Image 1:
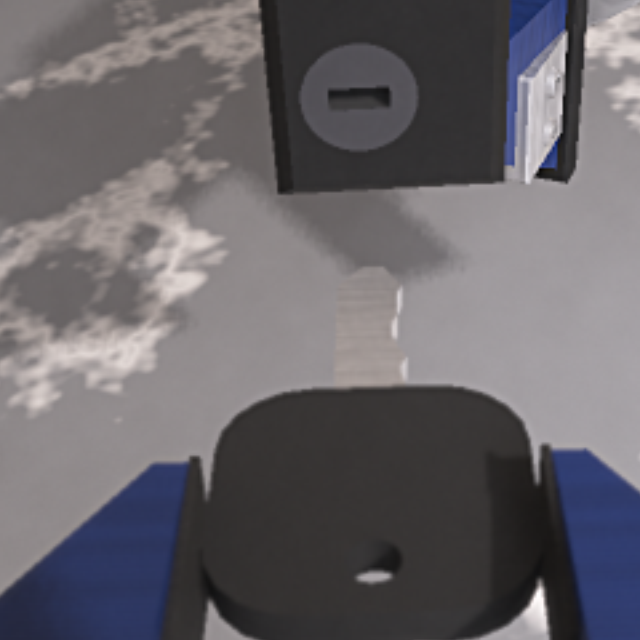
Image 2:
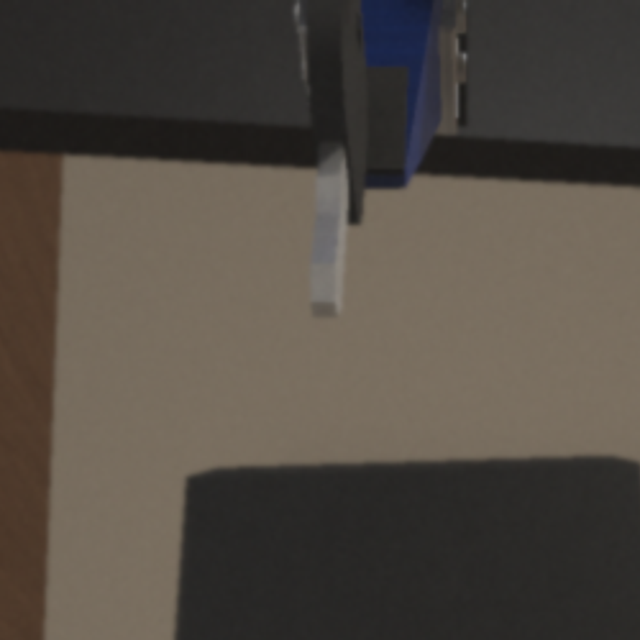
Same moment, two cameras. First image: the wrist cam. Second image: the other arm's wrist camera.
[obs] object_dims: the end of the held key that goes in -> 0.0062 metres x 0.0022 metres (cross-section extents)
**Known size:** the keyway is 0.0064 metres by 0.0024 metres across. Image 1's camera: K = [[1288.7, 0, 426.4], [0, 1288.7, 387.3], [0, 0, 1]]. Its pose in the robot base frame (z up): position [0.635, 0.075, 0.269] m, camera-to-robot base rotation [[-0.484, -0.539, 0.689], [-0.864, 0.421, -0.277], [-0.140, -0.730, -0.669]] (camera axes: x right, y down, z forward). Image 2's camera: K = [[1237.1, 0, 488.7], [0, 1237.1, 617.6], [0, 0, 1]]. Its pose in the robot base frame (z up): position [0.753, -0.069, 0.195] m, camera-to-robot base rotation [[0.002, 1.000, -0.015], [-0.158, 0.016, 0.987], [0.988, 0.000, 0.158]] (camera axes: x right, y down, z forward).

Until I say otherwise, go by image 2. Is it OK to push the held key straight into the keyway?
Not yet. Swing the held key's back end 2° to the left and 2° nearer to the camera, pivoting on its tip. Move the held key 4.8 mm to the right. Then slide it straight in.
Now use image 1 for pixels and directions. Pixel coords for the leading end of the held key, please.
(372,277)
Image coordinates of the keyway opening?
(359,98)
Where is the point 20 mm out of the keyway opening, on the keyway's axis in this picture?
(368,202)
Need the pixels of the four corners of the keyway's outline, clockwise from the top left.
(327,89), (389,86), (390,107), (328,110)
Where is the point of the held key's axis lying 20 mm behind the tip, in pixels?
(373,417)
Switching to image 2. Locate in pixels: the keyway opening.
(379,555)
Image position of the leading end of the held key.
(324,309)
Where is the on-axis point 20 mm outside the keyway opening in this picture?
(378,354)
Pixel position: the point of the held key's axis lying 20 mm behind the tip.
(335,151)
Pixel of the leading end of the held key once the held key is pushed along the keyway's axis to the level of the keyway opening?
(319,557)
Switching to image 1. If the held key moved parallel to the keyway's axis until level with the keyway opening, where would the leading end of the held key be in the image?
(361,139)
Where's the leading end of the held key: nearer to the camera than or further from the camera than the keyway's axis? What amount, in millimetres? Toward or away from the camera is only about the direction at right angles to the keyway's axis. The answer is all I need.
4.8 mm further
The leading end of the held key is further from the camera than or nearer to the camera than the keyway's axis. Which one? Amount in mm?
4.8 mm further
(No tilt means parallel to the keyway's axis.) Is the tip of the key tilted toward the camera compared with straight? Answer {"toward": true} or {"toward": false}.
{"toward": false}
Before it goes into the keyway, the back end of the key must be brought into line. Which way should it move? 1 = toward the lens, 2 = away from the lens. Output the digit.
2
